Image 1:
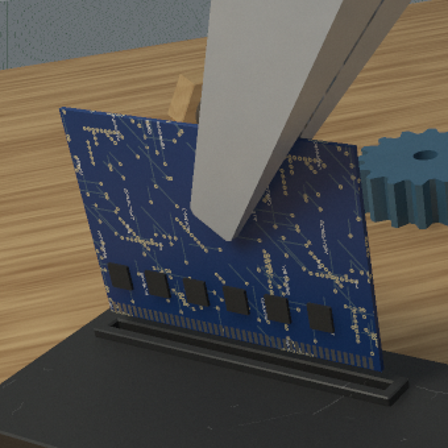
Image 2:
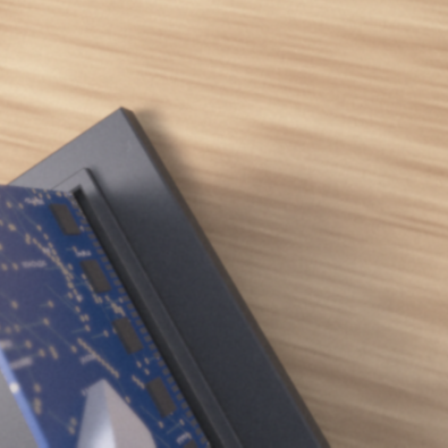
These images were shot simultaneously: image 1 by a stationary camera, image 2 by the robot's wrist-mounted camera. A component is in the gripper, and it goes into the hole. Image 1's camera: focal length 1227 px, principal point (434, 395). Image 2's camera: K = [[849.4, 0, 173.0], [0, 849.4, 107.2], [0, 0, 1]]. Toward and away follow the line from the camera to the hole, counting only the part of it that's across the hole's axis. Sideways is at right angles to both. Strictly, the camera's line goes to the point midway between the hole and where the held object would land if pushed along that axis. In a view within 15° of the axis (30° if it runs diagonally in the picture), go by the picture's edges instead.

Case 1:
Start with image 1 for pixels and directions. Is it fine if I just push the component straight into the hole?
Yes. It's lined up and straight, so slide it straight in.
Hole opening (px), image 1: (242, 351)
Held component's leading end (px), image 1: (240, 339)
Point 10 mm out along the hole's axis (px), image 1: (236, 321)
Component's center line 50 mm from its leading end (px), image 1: (208, 176)
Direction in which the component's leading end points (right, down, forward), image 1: [0.08, 0.83, 0.55]
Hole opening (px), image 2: (174, 374)
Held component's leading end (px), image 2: (169, 378)
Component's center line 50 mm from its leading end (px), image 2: (80, 426)
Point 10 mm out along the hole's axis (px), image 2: (161, 382)
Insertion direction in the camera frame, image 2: [0.28, 0.14, 0.95]
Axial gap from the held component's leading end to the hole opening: 4.2 mm
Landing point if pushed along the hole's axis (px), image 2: (174, 375)
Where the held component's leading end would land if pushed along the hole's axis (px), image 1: (242, 351)
